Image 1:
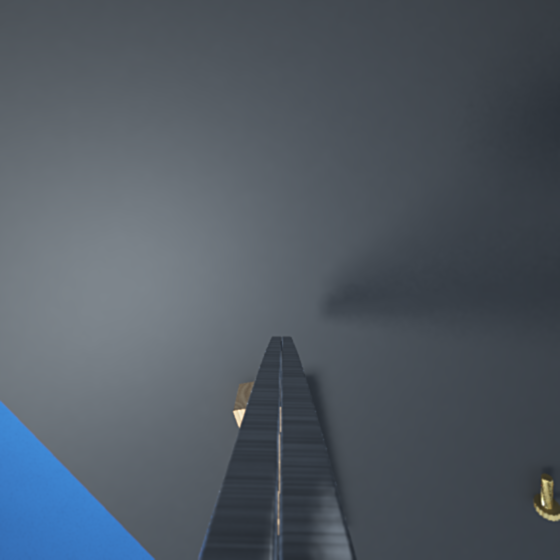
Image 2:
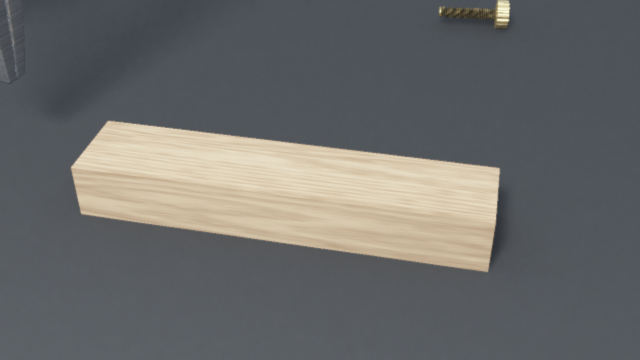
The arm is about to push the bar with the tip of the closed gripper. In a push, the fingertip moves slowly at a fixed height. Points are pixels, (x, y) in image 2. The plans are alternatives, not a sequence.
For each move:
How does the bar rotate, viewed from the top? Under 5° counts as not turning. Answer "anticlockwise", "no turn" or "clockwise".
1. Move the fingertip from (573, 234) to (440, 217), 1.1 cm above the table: no turn
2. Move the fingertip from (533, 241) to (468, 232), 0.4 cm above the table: no turn
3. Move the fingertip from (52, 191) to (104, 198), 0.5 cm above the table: no turn
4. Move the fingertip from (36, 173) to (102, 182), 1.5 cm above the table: no turn
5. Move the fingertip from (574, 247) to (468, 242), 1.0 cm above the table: no turn
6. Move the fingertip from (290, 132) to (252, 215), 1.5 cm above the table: anticlockwise
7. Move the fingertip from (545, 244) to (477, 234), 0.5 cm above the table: no turn
